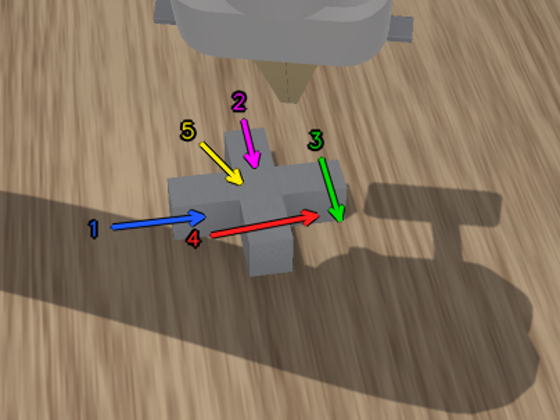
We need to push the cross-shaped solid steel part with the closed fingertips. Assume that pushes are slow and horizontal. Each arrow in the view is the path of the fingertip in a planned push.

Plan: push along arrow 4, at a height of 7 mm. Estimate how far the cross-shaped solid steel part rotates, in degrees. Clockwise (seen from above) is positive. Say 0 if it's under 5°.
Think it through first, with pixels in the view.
The push goes from (212, 235) to (315, 215).
In the view, it goes mostly right.
The center of mass is at (257, 199). Projected to the push's height, it's at (257, 207).
The push's line passes below the center of mass.
Pushing right, below the center of mass, turns it counterclockwise.
Answer: -46
